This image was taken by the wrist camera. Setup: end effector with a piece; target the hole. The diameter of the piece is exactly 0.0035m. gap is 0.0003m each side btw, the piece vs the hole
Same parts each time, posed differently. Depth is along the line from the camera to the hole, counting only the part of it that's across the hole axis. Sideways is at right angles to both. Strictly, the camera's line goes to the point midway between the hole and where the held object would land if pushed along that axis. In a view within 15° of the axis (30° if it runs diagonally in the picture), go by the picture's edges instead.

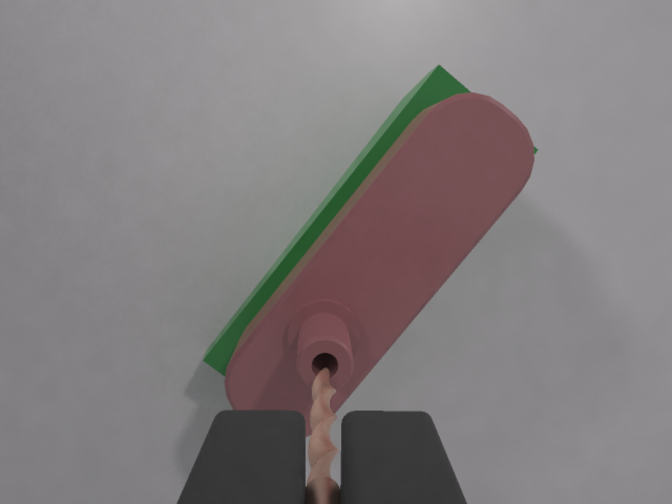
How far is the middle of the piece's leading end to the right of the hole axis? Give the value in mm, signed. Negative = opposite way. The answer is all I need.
0
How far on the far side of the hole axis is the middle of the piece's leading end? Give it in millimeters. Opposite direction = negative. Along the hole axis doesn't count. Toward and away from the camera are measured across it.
2
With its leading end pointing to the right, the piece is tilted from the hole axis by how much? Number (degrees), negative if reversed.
1
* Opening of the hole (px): (324, 365)
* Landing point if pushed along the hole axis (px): (324, 377)

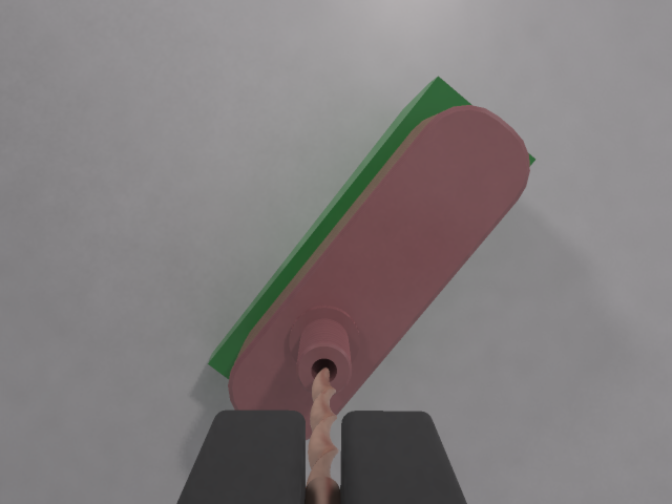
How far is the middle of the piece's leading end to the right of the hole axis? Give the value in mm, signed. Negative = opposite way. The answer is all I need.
0
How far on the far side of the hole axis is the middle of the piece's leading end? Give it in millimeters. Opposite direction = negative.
0
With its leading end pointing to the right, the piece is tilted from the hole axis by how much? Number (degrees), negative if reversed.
0
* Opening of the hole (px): (324, 370)
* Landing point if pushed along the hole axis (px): (324, 370)

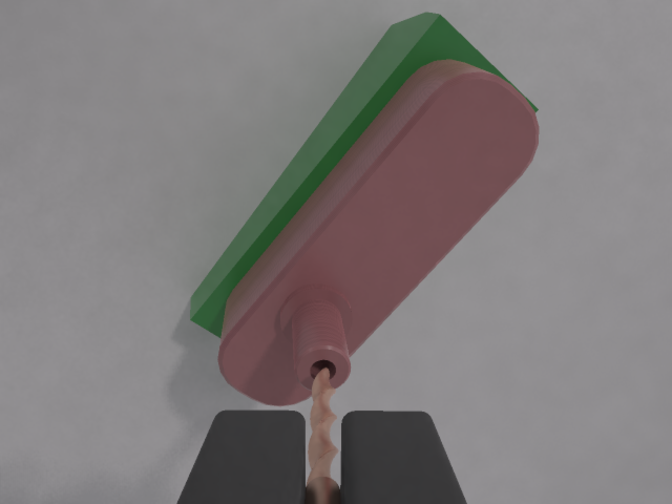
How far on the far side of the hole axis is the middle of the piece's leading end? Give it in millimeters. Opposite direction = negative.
0
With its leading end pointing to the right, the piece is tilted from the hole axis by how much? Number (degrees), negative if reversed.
3
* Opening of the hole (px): (322, 370)
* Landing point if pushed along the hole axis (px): (322, 370)

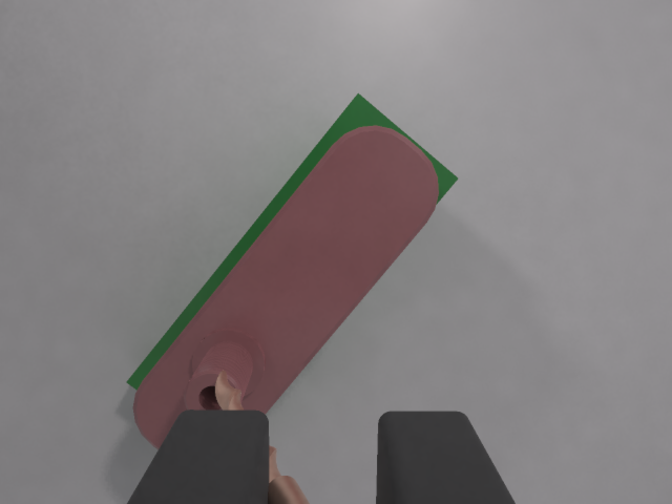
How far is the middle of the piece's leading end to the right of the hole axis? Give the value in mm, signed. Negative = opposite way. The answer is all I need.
0
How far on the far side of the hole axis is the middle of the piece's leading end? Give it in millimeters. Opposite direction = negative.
-4
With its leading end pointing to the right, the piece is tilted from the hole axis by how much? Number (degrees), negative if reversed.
-19
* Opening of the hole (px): (212, 398)
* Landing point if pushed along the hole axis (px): (225, 374)

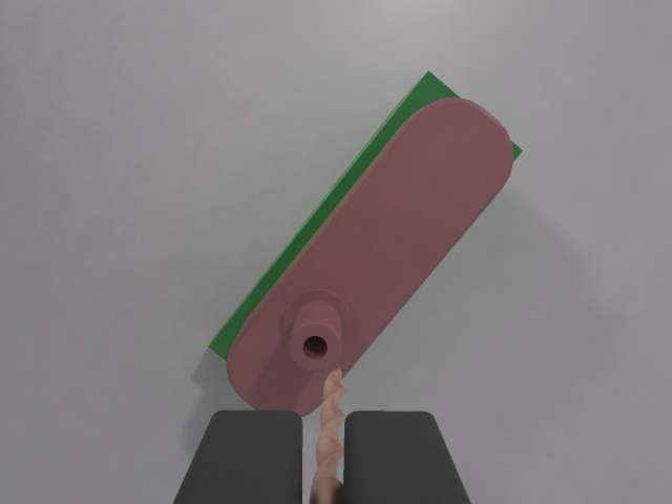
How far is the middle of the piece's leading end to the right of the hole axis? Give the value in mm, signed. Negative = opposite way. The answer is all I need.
4
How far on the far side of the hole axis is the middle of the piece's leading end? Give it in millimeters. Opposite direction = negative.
2
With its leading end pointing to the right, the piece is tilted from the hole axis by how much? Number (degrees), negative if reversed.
2
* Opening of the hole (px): (315, 347)
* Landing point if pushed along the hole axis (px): (336, 358)

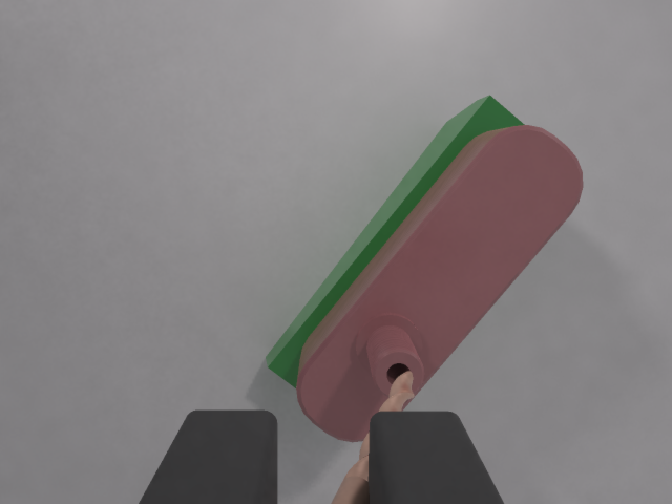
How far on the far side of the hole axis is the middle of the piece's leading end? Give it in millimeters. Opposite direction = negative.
-3
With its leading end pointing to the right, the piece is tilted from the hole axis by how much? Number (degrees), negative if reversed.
16
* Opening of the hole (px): (398, 374)
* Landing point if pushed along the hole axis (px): (398, 358)

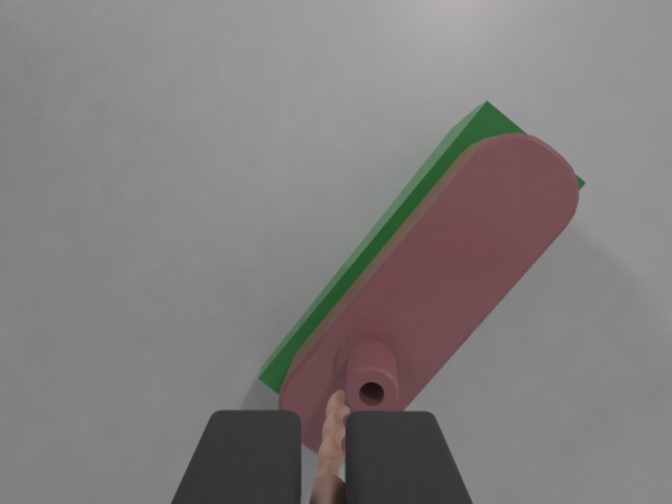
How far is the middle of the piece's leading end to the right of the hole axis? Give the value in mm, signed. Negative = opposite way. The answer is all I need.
-5
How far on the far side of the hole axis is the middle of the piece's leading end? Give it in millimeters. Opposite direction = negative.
-1
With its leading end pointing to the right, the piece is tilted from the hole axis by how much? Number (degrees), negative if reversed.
-1
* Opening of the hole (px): (371, 394)
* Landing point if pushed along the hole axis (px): (341, 385)
